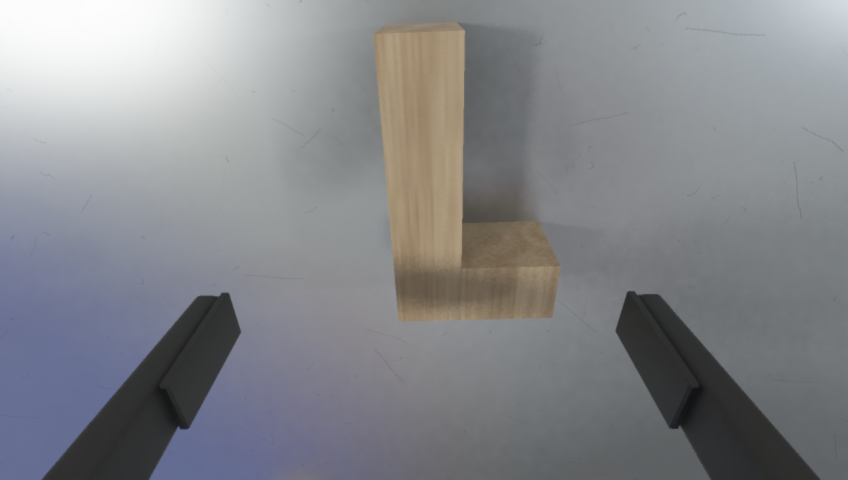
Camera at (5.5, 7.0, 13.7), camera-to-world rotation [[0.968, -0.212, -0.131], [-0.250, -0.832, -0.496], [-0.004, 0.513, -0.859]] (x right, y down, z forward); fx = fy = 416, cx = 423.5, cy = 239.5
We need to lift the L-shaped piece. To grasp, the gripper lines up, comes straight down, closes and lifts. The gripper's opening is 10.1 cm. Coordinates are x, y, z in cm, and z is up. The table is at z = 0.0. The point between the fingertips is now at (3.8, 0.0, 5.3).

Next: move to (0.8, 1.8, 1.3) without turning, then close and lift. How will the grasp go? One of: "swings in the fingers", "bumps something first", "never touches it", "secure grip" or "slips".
secure grip

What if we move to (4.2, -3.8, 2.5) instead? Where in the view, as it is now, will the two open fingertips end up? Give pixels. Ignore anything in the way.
(325, 336) and (603, 335)

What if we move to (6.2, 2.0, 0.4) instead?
(329, 155) and (635, 153)

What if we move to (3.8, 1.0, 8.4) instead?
(144, 379) and (686, 378)

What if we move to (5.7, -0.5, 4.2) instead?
(318, 288) and (672, 286)

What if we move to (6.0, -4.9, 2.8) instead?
(380, 356) and (657, 355)

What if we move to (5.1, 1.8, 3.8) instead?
(267, 215) and (645, 213)
